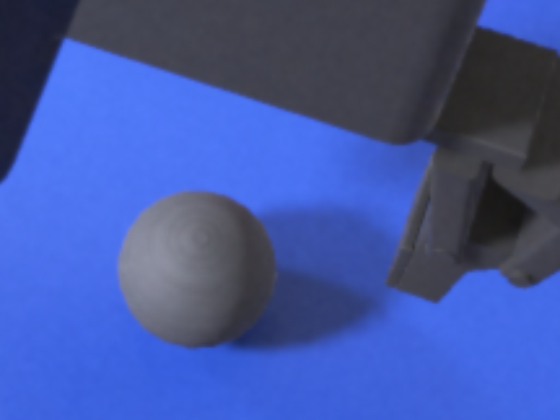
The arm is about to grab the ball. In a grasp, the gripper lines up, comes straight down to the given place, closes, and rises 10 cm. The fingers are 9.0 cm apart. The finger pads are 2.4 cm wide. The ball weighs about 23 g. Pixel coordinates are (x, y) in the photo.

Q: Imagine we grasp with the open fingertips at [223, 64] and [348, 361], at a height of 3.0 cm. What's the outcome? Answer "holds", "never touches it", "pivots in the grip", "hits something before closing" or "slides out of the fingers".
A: slides out of the fingers
